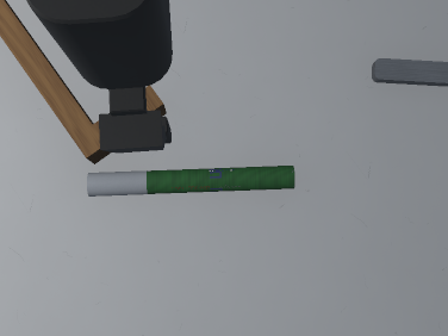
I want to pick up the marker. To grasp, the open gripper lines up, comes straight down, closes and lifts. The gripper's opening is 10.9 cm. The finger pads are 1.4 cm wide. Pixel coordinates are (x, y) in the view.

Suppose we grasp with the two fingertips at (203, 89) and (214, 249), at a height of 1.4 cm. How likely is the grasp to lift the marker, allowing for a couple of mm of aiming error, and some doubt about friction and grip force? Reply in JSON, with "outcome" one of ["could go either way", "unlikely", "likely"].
{"outcome": "unlikely"}
